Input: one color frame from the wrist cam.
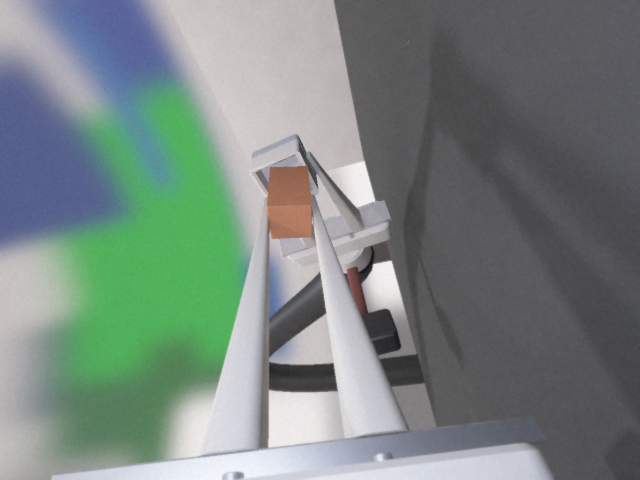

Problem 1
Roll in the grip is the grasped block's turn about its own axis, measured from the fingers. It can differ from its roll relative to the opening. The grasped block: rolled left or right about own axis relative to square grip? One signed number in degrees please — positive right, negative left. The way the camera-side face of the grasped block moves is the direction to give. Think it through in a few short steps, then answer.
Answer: Across its leading end, its midline runs from x=272, y=183 to x=307, y=181
Square in the fingers, that would run from x=272, y=183 to x=307, y=181
So it's rolled about 0°
=> 0
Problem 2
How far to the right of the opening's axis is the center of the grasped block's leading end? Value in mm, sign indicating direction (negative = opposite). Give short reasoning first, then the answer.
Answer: Leading end at x=290, y=182, opening at x=285, y=183
Gap along the axis ≈ 2.5 mm
Pushed straight in, it lands at x=290, y=180
Its miss has a component of 5.0 px right
Scale that way ≈ 1.63 px/mm
Offset = 5.0 / 1.63 = 3.1 mm
=> 3.1
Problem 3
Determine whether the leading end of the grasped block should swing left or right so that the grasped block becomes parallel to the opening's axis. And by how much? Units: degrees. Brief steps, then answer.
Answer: Leading end at x=290, y=182
30 mm back along its center line: x=290, y=213
If it were straight, that would be at x=290, y=213
The difference has a component of 0.0 px left
At about 1.88 px/mm, that's 0.0 / 1.88 = 0.0 mm
Its tail end leans asin(0.0 / 30) = 0° that way
=> 0 degrees
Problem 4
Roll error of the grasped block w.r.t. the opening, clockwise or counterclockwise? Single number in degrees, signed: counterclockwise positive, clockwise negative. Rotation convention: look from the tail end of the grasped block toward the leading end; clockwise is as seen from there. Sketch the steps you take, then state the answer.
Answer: Across its leading end, its midline runs from x=272, y=183 to x=307, y=181
Matched to the opening, that would run from x=274, y=188 to x=306, y=175
So it's rolled about 22° clockwise
=> -22
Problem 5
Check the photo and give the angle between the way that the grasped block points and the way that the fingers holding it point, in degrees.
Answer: 2
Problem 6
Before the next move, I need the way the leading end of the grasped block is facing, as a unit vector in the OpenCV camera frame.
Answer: [-0.07, -0.69, 0.72]
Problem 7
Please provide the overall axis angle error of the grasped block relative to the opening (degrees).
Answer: 0
